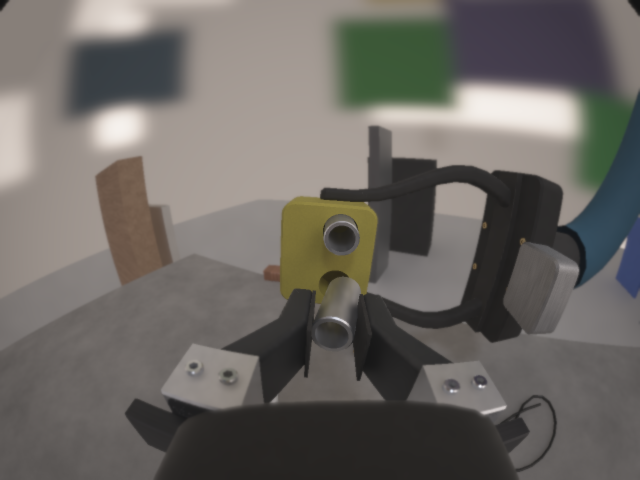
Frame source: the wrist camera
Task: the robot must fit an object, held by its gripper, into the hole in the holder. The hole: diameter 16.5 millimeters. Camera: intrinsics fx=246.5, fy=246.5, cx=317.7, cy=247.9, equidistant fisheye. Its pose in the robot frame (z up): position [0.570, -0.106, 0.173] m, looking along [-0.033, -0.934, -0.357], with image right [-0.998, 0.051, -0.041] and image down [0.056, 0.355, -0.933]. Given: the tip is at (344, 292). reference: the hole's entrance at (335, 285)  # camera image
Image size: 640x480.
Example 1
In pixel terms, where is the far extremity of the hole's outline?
(336, 299)

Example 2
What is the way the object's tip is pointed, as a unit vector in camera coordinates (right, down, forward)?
[0.22, -0.31, 0.93]

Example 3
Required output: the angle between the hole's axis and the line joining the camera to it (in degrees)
27

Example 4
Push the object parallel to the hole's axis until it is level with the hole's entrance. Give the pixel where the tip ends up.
(342, 279)

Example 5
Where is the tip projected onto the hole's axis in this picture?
(335, 298)

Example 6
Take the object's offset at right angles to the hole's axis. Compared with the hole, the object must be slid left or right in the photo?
Left

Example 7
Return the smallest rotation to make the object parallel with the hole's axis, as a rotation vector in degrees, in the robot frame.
[0, 0, 10]

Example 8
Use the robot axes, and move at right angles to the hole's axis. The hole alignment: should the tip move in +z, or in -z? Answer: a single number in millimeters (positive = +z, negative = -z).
-3.3

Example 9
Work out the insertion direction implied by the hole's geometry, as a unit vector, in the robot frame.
[-0.10, -0.99, -0.05]

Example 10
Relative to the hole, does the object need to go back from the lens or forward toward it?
Back from the lens, 3.1 mm.

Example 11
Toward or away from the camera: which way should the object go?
Away from the camera

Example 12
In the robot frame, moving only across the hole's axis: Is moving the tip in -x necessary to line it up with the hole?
no

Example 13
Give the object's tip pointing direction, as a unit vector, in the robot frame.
[-0.27, -0.96, -0.05]
